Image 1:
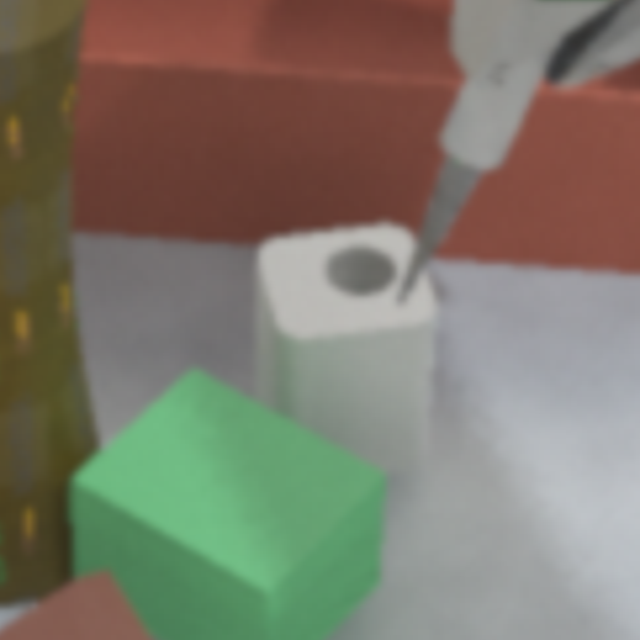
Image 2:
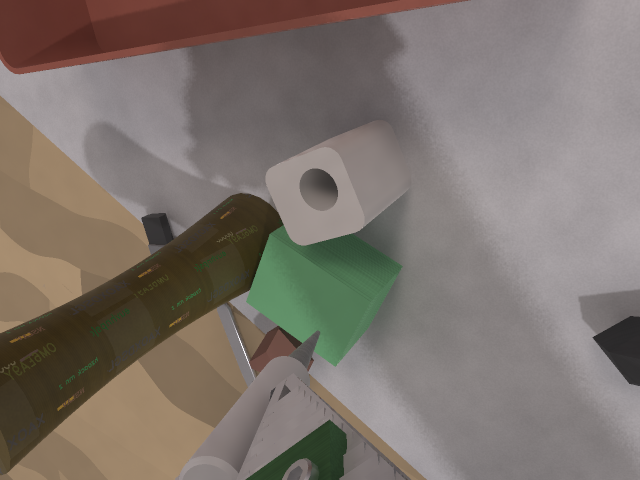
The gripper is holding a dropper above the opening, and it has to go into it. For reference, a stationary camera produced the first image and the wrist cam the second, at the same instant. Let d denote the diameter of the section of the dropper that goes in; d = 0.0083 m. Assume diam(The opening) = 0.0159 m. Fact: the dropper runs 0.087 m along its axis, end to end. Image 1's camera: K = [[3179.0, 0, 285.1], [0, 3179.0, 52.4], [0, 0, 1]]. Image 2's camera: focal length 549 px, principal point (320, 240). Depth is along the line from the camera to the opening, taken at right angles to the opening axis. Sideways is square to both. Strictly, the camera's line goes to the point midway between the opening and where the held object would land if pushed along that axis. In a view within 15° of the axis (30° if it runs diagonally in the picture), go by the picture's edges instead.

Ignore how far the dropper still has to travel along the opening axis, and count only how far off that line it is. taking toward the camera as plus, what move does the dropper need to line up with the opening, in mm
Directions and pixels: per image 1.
-40.3 mm
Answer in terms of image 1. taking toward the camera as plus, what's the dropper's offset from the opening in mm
+40.3 mm
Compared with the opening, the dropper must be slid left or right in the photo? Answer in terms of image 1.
Left
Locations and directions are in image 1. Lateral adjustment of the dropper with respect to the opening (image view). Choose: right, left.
Left
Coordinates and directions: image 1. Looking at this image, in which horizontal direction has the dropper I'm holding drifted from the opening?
To the right.
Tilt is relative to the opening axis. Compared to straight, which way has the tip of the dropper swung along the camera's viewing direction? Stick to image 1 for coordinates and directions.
Toward the camera
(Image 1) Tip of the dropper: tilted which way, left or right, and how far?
19° to the left
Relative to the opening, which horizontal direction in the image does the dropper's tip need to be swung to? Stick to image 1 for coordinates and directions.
Right
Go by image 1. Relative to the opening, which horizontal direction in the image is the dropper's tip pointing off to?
Left
